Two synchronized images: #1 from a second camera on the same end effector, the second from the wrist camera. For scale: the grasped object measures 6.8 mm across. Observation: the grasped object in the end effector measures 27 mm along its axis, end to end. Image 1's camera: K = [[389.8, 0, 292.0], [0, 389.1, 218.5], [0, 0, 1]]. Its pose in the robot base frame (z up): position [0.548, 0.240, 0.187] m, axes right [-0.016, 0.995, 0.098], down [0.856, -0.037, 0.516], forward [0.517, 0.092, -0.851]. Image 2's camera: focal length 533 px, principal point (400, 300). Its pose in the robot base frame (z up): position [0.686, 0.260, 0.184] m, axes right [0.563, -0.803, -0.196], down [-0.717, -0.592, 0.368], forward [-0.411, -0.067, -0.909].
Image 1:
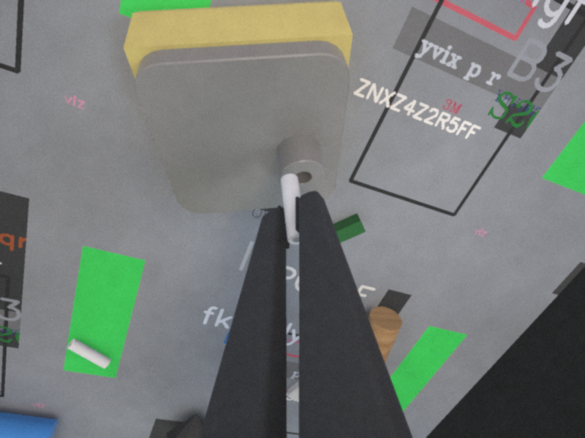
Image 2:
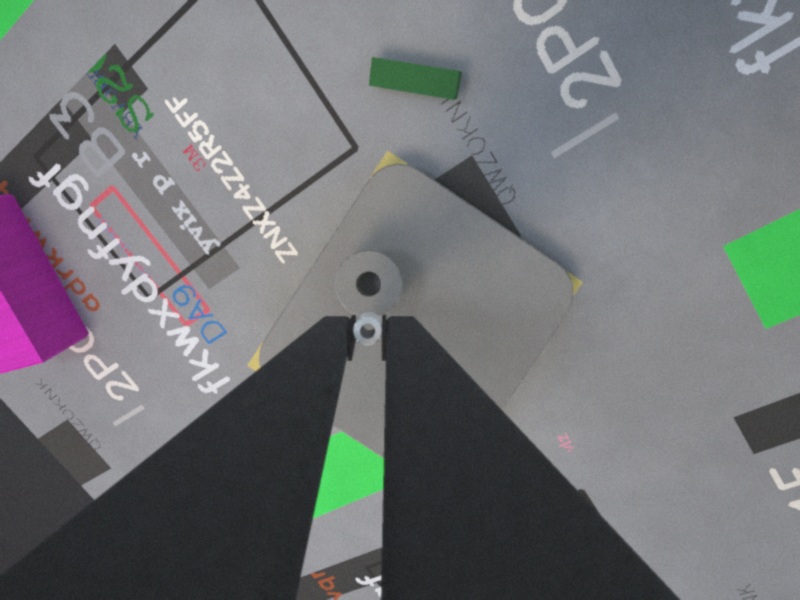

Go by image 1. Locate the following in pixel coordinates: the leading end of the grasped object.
(289, 179)
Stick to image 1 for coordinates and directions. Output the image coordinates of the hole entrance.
(303, 177)
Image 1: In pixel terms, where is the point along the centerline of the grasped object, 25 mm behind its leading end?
(296, 233)
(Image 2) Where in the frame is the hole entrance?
(368, 283)
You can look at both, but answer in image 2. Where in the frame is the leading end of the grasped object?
(369, 323)
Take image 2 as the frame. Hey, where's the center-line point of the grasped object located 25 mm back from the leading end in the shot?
(367, 330)
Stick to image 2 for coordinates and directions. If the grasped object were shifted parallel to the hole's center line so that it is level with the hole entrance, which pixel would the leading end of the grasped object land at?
(370, 321)
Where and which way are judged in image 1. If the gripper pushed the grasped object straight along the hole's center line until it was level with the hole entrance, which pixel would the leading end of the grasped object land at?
(287, 164)
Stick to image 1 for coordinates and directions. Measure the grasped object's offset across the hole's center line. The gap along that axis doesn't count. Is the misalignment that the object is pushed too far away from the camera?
No
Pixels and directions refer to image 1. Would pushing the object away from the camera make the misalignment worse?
No
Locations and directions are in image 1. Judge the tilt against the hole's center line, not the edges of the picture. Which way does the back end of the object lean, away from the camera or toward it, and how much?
Away from the camera, 2 degrees.
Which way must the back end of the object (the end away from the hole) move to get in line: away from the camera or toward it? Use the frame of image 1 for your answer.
Toward it
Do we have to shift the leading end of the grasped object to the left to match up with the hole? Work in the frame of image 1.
No
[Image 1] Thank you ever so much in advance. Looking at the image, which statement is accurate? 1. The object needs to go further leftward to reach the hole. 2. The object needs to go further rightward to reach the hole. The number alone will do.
2
